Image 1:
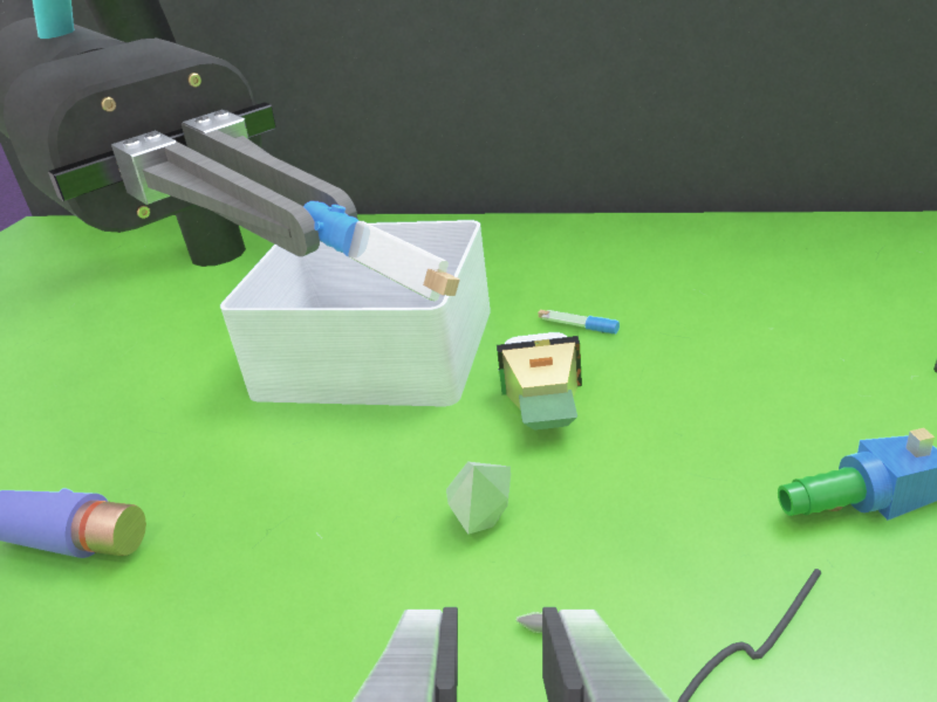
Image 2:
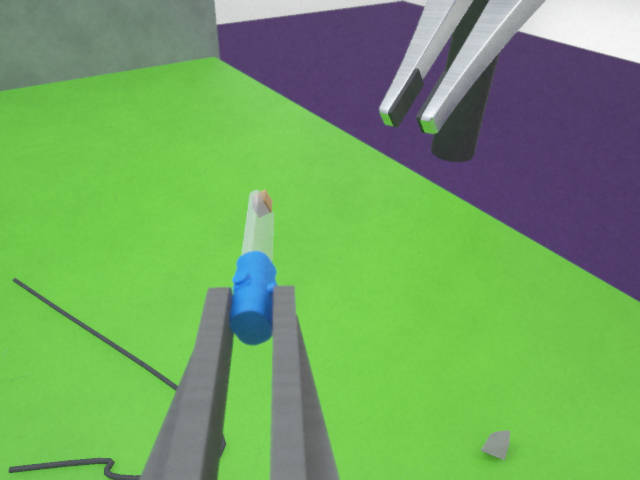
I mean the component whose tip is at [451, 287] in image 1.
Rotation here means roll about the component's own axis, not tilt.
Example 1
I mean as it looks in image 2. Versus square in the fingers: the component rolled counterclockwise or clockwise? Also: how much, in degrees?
counterclockwise, 28°
